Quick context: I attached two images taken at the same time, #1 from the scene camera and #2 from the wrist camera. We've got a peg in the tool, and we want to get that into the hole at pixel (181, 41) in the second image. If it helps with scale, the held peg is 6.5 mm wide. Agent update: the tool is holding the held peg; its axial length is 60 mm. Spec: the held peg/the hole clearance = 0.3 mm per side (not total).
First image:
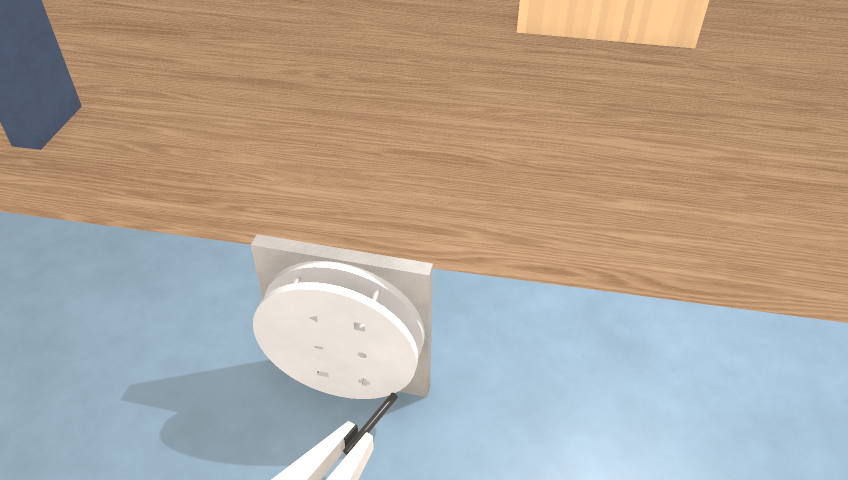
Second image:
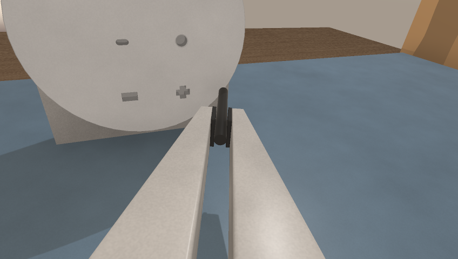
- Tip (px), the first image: (394, 395)
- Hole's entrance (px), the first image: (361, 355)
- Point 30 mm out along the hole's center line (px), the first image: (350, 388)
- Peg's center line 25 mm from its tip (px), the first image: (375, 418)
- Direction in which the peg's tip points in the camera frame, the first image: [0.56, -0.57, 0.60]
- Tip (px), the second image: (223, 91)
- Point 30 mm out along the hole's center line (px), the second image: (194, 55)
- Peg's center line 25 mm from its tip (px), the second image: (222, 108)
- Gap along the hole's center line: 7.2 mm
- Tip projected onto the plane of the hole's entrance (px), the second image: (219, 87)
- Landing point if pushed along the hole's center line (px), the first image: (396, 387)
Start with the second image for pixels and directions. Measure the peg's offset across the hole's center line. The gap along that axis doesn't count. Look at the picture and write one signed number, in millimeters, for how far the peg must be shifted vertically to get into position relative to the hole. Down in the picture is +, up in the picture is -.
-35.1 mm
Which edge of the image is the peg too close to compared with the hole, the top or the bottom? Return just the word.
bottom
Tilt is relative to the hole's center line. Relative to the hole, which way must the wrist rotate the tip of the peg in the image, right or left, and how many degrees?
Left, 21 degrees
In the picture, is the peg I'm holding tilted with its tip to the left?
No
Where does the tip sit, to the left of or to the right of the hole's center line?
Right
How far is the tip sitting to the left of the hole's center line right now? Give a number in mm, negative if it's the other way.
-24.3
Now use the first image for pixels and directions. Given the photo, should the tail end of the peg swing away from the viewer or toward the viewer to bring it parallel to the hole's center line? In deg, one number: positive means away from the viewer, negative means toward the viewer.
-5
